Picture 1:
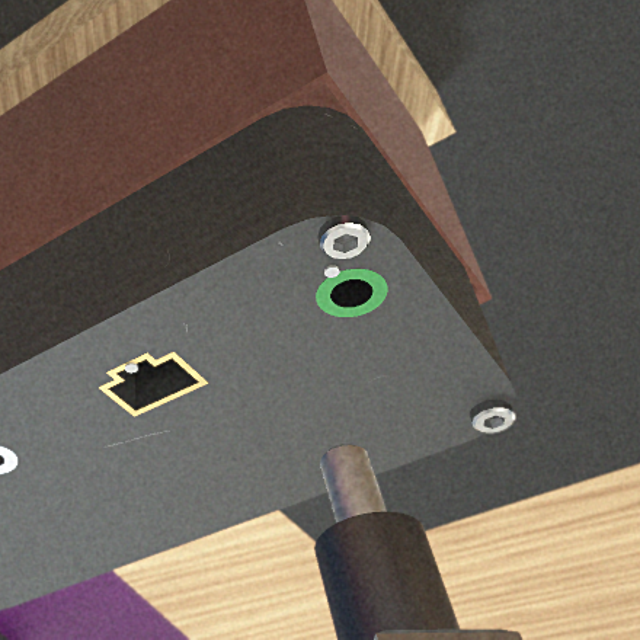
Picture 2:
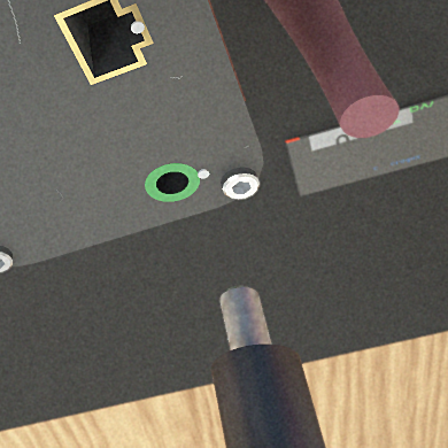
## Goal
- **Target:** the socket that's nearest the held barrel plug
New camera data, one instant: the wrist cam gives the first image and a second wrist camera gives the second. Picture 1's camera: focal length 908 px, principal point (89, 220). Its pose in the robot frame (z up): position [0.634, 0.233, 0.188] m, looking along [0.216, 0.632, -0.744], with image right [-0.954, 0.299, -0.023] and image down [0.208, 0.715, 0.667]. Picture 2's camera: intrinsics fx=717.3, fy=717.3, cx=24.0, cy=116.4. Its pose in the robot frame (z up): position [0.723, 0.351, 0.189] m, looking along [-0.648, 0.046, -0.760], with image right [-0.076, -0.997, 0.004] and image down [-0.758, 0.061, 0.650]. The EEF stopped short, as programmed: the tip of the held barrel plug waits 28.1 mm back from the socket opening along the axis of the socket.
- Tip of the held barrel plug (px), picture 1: (342, 453)
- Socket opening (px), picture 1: (351, 293)
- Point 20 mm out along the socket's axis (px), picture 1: (382, 410)
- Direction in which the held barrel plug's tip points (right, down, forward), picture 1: [-0.05, -0.66, 0.75]
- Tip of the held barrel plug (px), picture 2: (237, 292)
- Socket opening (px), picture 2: (172, 182)
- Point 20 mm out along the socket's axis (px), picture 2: (192, 273)
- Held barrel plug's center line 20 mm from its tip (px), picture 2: (271, 433)
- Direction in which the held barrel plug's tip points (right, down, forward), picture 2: [0.00, -0.71, 0.71]
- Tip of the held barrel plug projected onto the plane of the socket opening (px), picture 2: (200, 157)
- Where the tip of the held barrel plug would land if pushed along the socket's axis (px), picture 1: (304, 279)

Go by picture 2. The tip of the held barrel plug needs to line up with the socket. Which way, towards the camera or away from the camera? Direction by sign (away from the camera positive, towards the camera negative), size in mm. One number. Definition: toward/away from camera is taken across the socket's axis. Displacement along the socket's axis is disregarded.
5

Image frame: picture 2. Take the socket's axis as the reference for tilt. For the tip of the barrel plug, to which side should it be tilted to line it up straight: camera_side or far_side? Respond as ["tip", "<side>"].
["tip", "far_side"]

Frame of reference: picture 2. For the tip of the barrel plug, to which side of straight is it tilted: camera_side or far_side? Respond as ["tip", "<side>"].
["tip", "camera_side"]

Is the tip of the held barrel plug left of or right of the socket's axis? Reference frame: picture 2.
Right

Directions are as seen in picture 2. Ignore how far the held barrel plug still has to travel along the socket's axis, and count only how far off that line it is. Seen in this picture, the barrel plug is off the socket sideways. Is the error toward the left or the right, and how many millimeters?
Toward the right, 6 mm

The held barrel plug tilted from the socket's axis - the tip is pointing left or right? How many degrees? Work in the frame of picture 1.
Left, 4 degrees

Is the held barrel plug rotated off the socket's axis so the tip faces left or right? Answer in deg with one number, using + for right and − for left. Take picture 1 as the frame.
-4
